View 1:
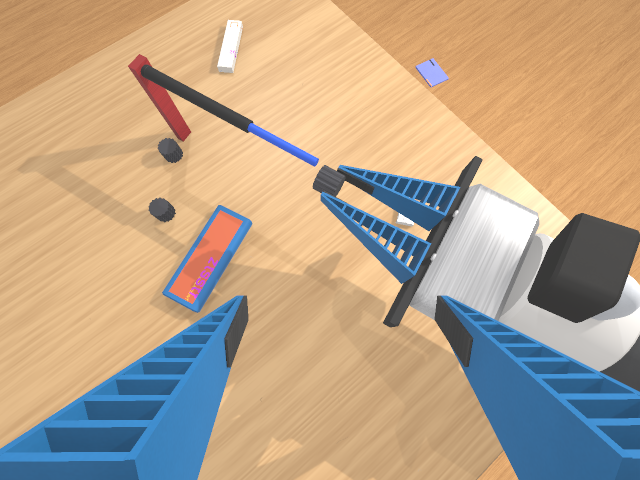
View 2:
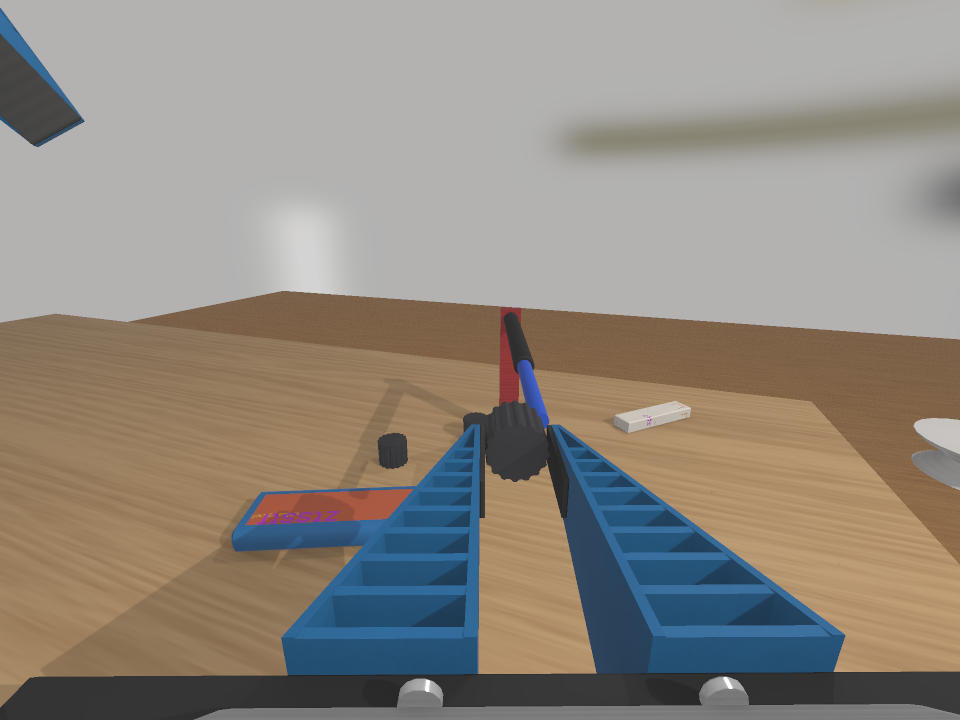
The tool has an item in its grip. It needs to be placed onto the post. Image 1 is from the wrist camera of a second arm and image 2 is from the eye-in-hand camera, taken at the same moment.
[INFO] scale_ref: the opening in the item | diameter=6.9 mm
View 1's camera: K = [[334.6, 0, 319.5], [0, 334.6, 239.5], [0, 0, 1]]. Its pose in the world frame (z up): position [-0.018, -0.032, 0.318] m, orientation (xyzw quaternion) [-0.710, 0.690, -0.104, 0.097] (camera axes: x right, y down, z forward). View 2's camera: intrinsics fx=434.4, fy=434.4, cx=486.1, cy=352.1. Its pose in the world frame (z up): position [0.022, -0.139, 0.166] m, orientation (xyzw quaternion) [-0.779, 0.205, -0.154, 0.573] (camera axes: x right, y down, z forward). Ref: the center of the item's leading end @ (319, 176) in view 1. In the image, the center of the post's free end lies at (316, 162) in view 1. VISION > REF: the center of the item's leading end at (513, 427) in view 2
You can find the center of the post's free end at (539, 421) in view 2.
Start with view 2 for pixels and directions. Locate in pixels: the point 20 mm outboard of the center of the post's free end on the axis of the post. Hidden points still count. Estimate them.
(548, 451)
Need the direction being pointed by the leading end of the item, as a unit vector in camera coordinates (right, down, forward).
[-0.01, -0.30, 0.95]
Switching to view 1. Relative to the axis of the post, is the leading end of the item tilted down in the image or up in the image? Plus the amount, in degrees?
0 degrees
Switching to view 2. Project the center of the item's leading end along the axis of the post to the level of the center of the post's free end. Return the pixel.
(511, 416)
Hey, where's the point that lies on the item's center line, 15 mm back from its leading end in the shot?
(516, 450)
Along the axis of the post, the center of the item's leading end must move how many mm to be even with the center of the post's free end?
7.9 mm
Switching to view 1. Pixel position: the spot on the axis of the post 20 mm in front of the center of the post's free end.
(340, 175)
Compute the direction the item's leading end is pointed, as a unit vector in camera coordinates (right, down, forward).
[-0.86, -0.49, 0.13]
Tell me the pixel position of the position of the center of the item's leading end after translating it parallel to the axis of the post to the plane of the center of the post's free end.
(309, 171)
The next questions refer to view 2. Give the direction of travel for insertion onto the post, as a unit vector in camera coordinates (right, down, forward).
[-0.01, -0.30, 0.96]
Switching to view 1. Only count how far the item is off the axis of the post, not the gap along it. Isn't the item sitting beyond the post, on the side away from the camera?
No
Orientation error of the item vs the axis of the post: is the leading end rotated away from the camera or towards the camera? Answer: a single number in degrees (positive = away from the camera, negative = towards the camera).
0
